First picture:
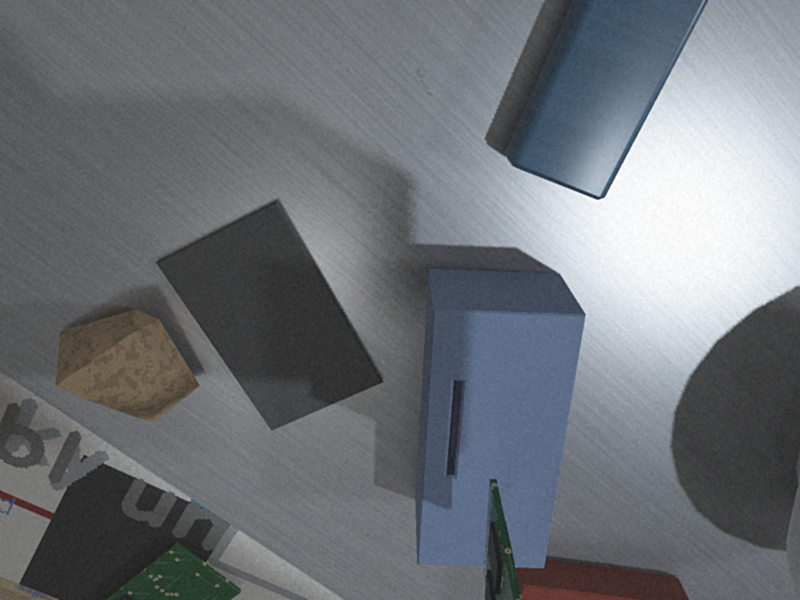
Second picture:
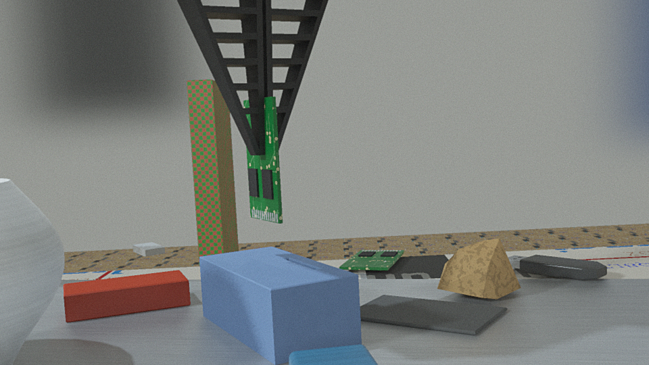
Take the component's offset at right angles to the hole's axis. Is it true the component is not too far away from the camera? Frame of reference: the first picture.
No

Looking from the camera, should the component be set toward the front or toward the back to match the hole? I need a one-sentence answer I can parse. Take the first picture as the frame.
It should be set toward the front.

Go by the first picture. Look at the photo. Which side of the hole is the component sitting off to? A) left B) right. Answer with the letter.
B

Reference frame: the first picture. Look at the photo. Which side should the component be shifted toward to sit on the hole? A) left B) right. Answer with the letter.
A

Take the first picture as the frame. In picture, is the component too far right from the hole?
Yes

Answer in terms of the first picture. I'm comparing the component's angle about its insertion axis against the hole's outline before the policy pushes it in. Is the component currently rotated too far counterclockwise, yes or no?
Yes.

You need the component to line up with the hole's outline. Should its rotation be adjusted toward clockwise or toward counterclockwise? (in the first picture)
It should be adjusted toward clockwise.

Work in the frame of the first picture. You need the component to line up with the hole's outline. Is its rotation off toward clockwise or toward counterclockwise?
It's off toward counterclockwise.
